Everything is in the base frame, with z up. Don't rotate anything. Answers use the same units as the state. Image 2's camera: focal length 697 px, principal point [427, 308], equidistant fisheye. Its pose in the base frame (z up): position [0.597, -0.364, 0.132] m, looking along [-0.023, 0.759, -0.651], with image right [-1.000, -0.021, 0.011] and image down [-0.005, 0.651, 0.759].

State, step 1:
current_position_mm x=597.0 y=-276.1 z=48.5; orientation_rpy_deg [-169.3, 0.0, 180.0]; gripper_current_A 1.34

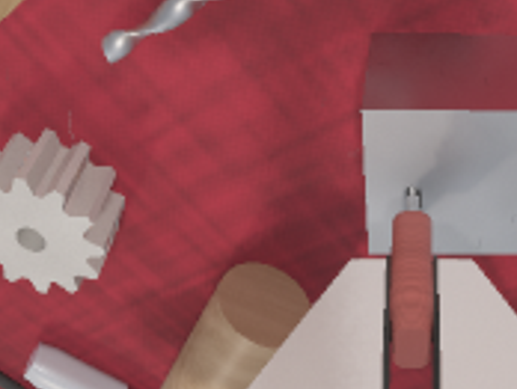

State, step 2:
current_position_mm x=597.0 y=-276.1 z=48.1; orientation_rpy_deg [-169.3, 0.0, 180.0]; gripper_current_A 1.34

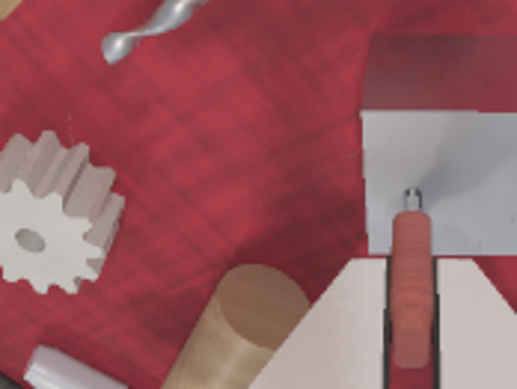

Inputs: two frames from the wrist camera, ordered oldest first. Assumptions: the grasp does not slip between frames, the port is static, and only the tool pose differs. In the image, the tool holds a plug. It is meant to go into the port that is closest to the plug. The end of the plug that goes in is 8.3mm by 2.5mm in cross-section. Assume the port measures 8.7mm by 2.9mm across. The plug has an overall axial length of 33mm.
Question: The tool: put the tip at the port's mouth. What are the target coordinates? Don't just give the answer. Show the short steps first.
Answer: Now at x=597.0 y=-276.1 z=48.1
Move by x=0.0 y=0.0 z=-1.4
x: 597.0 + 0.0 = 597.0
y: -276.1 + 0.0 = -276.1
z: 48.1 - 1.4 = 46.7
So: x=597.0 y=-276.1 z=46.7
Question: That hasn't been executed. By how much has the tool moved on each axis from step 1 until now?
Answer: x=0.0 y=0.0 z=-0.4
